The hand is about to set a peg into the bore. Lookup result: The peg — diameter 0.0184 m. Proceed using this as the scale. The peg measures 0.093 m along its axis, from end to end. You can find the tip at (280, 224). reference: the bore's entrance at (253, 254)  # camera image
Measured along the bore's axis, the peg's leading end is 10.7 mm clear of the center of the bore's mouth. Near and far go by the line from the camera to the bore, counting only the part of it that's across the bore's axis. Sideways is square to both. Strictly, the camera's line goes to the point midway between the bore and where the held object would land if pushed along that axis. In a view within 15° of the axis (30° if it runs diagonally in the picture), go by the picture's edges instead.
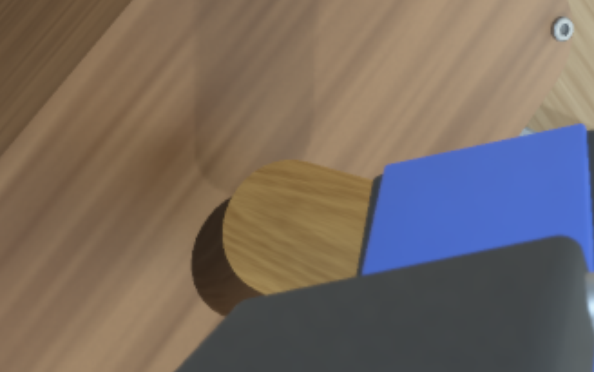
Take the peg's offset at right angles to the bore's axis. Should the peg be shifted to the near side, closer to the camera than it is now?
No
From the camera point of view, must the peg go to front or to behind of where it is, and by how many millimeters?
To behind, 4.5 mm
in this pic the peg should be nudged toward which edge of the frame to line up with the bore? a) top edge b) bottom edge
b
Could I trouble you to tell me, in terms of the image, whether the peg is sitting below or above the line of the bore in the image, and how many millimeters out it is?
Above, 5.3 mm
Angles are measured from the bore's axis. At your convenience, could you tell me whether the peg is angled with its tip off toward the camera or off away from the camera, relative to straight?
Away
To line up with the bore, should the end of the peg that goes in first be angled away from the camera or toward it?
toward
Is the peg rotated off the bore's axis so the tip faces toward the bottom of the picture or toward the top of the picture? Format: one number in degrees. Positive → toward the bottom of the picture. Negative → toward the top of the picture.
2.3
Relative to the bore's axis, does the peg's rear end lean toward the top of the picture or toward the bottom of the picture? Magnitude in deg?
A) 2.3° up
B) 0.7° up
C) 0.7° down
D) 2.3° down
A
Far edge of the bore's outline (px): (303, 280)
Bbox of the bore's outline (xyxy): [191, 188, 312, 319]
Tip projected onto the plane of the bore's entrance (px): (247, 207)
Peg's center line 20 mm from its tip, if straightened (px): (350, 260)
